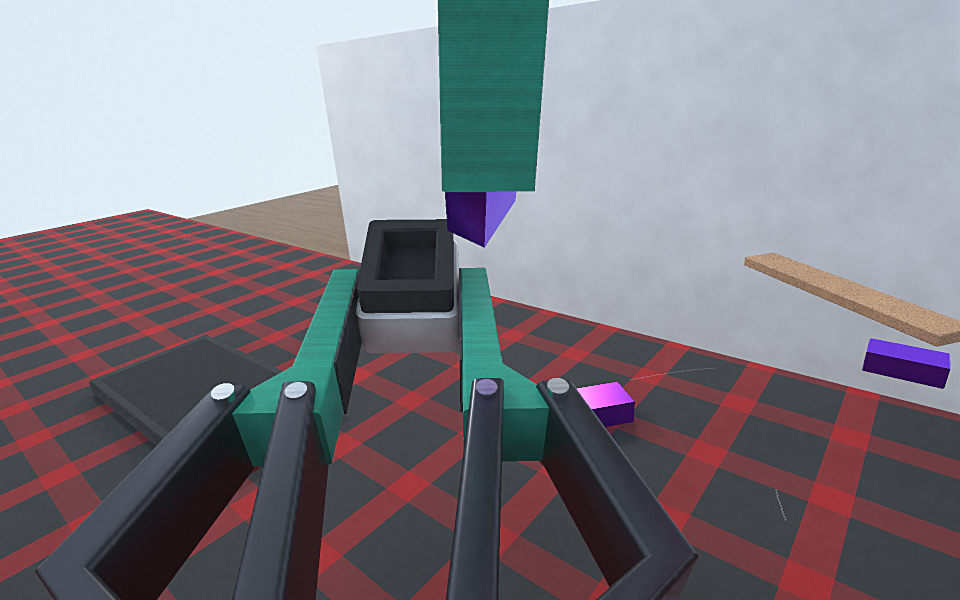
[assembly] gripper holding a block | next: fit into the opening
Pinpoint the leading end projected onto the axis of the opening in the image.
(403, 203)
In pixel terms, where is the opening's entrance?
(408, 252)
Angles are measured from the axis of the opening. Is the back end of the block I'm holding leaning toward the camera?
Yes.
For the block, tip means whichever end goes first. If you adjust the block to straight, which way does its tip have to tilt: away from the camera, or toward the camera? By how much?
Toward the camera, 17 degrees
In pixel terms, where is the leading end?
(481, 216)
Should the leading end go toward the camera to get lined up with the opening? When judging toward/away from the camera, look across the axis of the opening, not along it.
no
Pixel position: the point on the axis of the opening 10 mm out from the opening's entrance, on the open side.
(405, 223)
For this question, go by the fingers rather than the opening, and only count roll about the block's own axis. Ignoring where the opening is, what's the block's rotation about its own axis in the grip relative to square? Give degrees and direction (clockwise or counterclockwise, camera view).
31° clockwise
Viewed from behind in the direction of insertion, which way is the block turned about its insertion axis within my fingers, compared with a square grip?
Clockwise
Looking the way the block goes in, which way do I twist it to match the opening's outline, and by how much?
Counterclockwise, 30°
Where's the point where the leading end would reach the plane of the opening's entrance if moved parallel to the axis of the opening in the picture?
(480, 265)
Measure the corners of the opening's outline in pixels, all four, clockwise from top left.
(384, 229), (436, 229), (434, 277), (377, 278)
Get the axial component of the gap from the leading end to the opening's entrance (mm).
16.4 mm
